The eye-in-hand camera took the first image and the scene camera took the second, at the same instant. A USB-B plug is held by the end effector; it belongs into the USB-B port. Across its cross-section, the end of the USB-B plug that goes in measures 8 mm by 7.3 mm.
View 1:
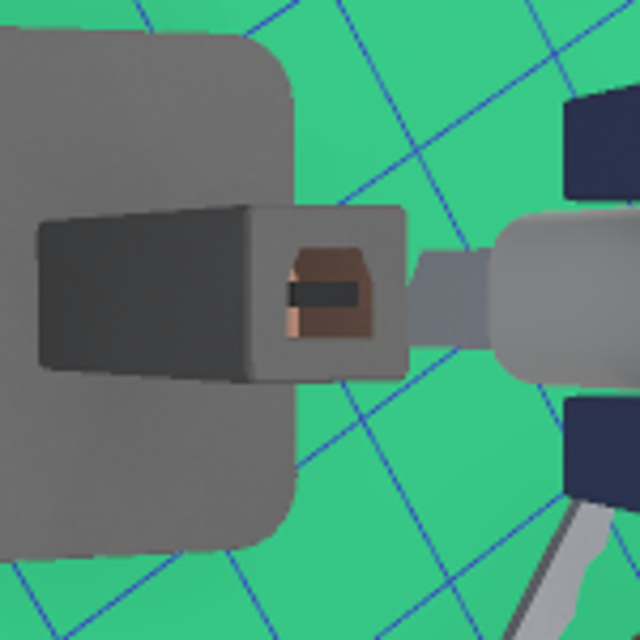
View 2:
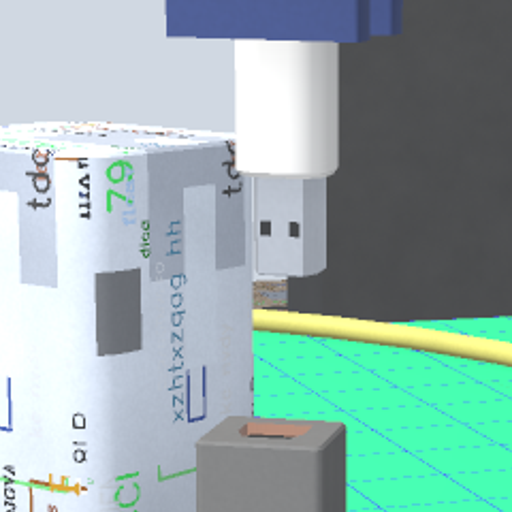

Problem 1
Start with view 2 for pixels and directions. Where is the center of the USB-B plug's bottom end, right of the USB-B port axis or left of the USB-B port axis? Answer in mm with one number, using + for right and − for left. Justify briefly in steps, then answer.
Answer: Leading end at (287, 271), USB-B port at (272, 430)
Gap along the axis ≈ 20.0 mm
Pushed straight in, it lands at (288, 431)
Its miss has a component of 15.9 px right
Scale that way ≈ 8.07 px/mm
Offset = 15.9 / 8.07 = 2.0 mm
So: 2.0

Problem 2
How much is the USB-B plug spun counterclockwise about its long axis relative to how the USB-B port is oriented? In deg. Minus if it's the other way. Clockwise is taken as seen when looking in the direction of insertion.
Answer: -1
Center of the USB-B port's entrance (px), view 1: (330, 293)
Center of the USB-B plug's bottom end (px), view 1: (450, 298)
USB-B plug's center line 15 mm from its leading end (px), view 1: (577, 298)
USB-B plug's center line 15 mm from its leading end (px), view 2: (287, 148)
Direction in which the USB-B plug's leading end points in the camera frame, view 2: [-0.02, 0.97, 0.26]
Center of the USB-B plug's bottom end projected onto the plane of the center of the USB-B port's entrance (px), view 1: (310, 298)

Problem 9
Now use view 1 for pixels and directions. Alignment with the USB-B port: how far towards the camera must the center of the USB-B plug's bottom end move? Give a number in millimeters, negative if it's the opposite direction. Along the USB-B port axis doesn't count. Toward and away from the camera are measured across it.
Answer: -1.9
